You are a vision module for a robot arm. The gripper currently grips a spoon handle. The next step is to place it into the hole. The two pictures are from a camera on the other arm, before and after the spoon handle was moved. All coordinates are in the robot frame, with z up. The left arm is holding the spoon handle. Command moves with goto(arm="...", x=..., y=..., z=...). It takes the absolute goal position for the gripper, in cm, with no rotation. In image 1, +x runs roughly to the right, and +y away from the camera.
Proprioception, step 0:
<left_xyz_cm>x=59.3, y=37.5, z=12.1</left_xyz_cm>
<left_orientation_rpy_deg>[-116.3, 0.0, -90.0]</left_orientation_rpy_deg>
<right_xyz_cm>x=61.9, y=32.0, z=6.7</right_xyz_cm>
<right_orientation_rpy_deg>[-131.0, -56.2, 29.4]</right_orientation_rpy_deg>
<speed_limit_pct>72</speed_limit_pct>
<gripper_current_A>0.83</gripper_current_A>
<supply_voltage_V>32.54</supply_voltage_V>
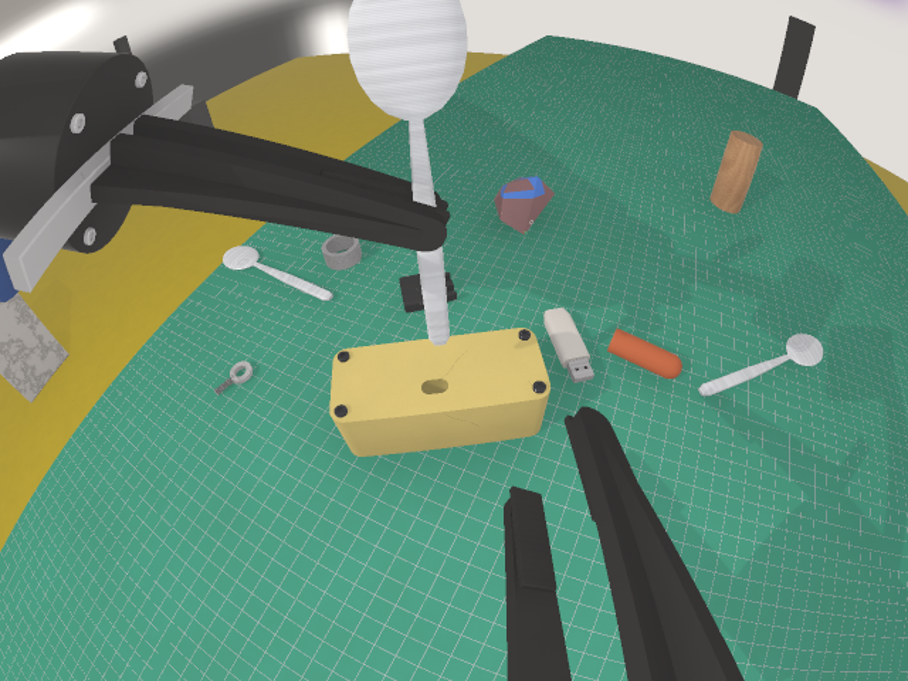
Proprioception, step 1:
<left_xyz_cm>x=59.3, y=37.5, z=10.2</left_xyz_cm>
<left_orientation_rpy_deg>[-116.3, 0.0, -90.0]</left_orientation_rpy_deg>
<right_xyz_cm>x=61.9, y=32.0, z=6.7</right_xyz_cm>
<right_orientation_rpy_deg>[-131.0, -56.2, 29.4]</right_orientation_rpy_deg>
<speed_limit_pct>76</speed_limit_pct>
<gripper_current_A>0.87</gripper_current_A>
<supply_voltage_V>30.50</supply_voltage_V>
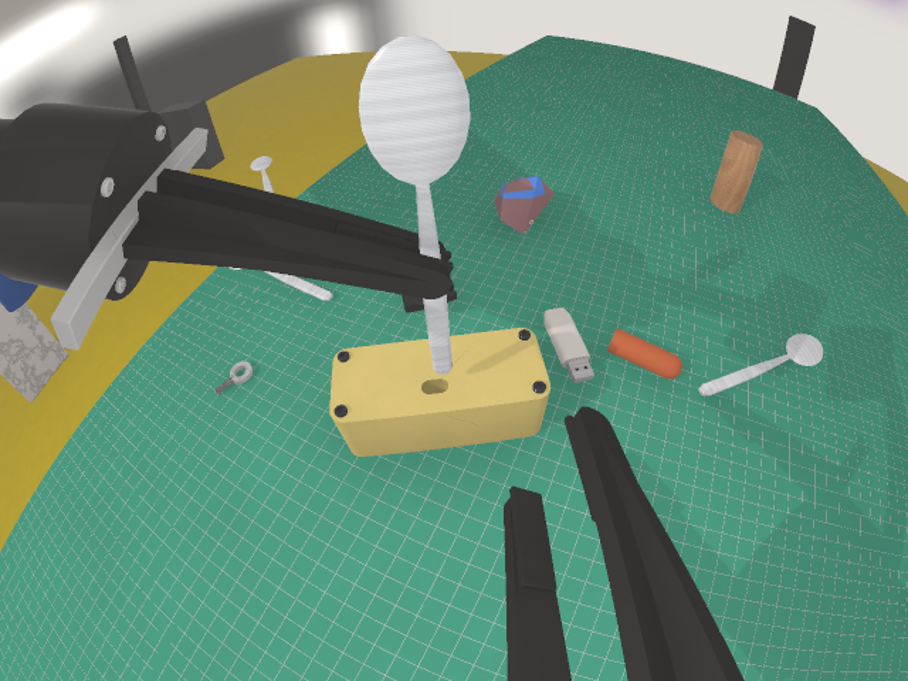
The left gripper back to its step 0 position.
goto(arm="left", x=59.3, y=37.5, z=12.1)
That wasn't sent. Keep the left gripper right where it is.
goto(arm="left", x=59.3, y=37.5, z=10.2)
